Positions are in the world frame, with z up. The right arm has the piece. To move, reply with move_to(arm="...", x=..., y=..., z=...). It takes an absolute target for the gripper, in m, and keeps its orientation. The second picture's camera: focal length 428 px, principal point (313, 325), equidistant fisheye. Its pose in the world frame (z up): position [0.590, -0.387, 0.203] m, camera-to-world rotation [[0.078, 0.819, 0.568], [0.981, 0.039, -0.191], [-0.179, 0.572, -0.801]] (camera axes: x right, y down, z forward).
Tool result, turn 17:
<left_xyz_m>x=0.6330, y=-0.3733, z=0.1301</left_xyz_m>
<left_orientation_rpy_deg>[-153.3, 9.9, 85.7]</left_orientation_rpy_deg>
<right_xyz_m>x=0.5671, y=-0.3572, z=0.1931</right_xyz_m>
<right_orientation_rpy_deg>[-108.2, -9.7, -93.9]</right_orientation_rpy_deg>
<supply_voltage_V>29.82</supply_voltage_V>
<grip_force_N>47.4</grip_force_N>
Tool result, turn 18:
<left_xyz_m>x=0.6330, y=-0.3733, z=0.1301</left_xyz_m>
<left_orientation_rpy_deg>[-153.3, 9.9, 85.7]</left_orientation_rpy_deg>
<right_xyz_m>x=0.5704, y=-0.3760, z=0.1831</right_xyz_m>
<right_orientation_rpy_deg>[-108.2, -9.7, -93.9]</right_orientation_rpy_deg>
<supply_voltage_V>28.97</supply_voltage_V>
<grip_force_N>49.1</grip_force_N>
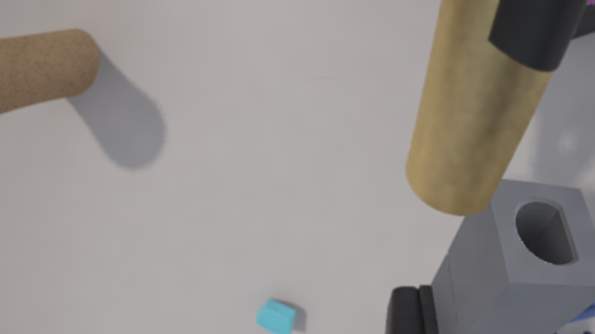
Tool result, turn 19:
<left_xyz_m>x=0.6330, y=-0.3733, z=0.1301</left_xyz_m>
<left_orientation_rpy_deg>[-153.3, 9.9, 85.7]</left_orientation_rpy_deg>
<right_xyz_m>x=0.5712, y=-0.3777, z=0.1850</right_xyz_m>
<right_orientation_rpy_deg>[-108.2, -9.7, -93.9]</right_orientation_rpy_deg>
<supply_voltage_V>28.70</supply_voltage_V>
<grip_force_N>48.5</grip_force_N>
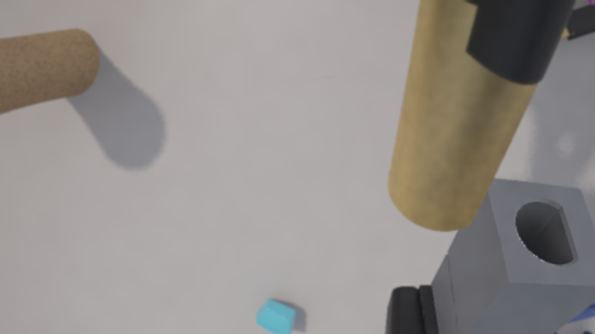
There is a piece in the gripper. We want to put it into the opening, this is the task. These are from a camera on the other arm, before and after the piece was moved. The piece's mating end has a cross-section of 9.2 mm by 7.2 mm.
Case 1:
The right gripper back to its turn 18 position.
move_to(arm="right", x=0.5704, y=-0.3760, z=0.1831)

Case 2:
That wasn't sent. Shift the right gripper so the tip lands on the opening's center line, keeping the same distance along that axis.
move_to(arm="right", x=0.5707, y=-0.3604, z=0.1792)
